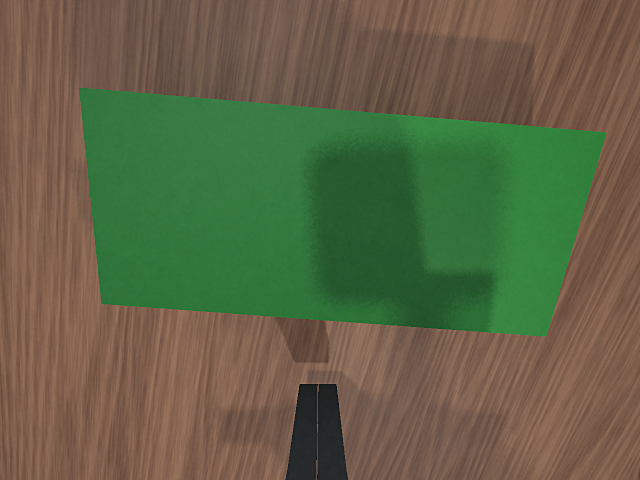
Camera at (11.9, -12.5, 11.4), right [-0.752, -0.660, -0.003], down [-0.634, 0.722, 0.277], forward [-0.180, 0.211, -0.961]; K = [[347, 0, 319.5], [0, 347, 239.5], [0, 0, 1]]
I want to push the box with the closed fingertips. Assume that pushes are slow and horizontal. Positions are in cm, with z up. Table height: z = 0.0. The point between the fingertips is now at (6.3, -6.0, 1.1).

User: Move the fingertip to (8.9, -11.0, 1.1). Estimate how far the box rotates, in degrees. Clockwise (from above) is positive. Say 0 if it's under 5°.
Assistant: -10
